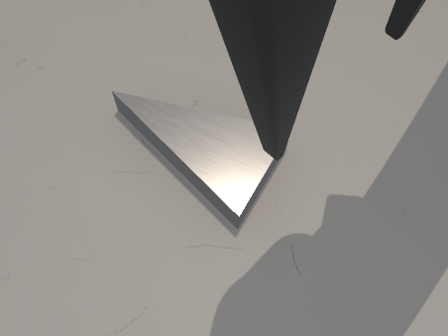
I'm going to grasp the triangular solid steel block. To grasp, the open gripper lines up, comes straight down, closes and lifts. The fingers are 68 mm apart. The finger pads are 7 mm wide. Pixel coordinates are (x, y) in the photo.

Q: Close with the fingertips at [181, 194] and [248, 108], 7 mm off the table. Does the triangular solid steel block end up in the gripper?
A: Yes.
